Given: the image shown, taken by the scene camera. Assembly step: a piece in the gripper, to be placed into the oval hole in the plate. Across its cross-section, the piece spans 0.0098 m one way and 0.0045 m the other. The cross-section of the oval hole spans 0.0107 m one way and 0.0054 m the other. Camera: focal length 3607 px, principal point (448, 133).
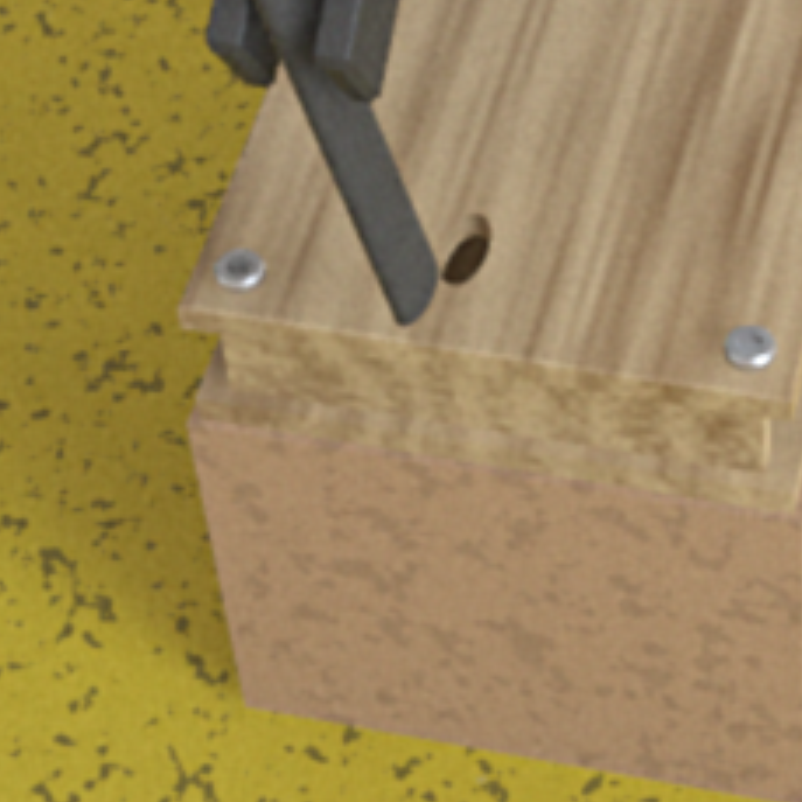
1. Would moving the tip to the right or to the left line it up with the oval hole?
Right
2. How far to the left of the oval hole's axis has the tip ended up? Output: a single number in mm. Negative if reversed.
6
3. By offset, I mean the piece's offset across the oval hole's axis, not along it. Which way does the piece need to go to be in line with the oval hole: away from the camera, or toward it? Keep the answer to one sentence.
It needs to go away from the camera.
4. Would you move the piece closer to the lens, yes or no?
No
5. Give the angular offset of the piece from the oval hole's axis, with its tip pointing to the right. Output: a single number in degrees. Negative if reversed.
11
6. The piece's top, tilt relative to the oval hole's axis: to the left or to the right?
Left
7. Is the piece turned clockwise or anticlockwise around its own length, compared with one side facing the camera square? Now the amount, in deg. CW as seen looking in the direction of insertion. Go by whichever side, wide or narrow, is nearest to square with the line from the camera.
Clockwise, 32°
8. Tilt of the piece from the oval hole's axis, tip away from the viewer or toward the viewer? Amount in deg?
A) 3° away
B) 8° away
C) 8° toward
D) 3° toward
D
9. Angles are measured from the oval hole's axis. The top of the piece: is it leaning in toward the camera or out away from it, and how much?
Out away from the camera, 3 degrees
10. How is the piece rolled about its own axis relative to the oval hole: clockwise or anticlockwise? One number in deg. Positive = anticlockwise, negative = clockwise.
0
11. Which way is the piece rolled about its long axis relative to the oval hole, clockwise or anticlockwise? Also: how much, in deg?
0°
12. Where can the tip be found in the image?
(415, 290)
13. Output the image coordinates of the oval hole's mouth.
(464, 249)
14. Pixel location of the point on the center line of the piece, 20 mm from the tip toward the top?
(358, 157)
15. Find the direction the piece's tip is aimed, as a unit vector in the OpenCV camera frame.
[0.28, 0.69, 0.67]
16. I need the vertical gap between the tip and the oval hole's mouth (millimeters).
11 mm
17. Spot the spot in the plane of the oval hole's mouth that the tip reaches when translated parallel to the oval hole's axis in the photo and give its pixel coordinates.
(425, 361)
